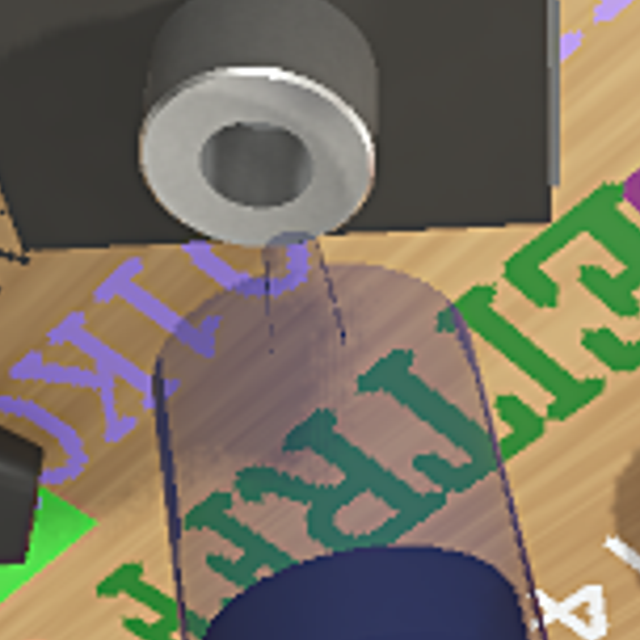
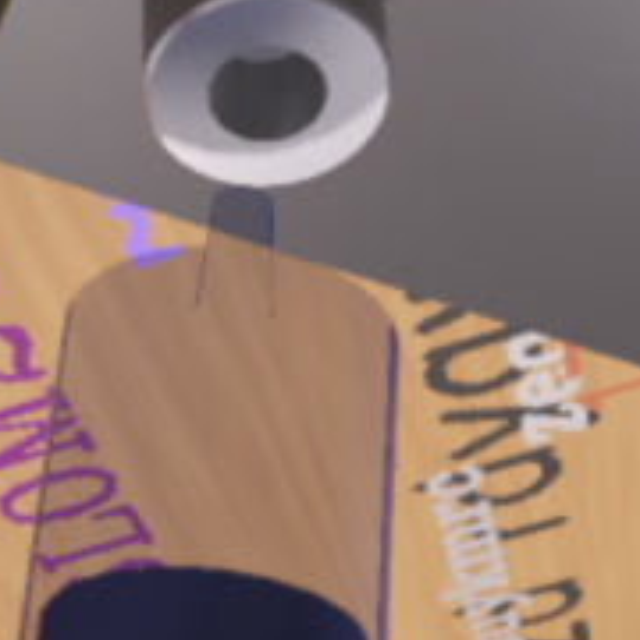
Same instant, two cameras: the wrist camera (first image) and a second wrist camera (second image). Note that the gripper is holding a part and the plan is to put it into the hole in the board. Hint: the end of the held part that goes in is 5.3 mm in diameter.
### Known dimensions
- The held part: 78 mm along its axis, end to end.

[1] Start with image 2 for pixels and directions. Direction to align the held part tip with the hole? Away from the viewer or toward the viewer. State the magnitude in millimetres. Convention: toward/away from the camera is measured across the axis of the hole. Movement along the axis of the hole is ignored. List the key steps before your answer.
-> Image 2: tip at [243, 202], hole at [267, 95]
Image 1: tip at [291, 251], hole at [256, 165]
Let g be the gap along the axis, d the offset away from image 2's camera, and s the offset to the right in image 2
s ≈ -2.1 mm
In image 2 it looks 7.2 mm out along the axis: 0.64 g + 0.76 d + 0.01 s = 7.2
In image 1 it looks 5.9 mm out along the axis: 0.67 g - 0.49 d - 0.55 s = 5.9
Solving: g = 8.7 mm, d = 2.2 mm
Final answer: 2.2 mm toward
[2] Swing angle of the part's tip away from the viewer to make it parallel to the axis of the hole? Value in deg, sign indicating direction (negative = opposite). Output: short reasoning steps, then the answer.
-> Tip at [243, 202]
30 mm back along its center line: [207, 585]
If it were straight, that would be at [260, 550]
The difference has a component of 37.9 px away from the viewer
At about 9.19 px/mm, that's 37.9 / 9.19 = 4.1 mm
Its tail end leans asin(4.1 / 30) = 8° that way, so its tip points toward the viewer
Final answer: 8
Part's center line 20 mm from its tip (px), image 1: [331, 465]
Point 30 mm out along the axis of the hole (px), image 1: [230, 477]
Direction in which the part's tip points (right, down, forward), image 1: [-0.18, -0.82, 0.54]
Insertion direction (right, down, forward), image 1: [0.00, -0.82, 0.57]
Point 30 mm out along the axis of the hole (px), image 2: [288, 416]
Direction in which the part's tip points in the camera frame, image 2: [0.10, -0.89, 0.44]
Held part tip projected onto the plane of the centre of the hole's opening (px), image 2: [239, 121]
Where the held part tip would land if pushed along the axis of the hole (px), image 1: [296, 171]
